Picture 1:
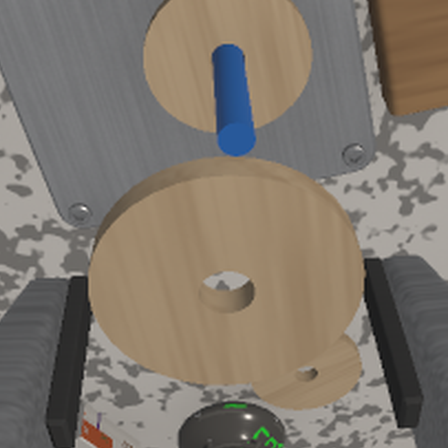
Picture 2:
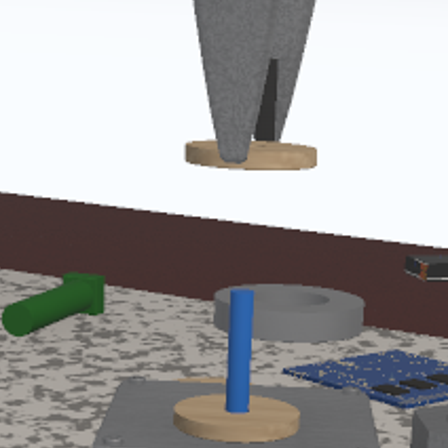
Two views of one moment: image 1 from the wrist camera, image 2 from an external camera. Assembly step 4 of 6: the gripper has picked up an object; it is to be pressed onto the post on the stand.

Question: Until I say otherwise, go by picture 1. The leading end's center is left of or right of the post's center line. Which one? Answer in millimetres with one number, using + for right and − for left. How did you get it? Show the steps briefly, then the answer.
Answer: Leading end at [225, 270], post at [236, 139]
Gap along the axis ≈ 32.6 mm
Pushed straight on, it lands at [217, 140]
Its miss has a component of 19.1 px left
Scale that way ≈ 6.21 px/mm
Offset = 19.1 / 6.21 = 3.1 mm
Answer: -3.1
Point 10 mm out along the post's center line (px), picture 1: [240, 172]
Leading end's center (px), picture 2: [250, 163]
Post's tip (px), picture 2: [242, 291]
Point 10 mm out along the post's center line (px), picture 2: [244, 253]
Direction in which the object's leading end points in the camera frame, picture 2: [-0.04, 0.95, 0.31]
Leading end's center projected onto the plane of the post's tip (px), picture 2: [244, 289]
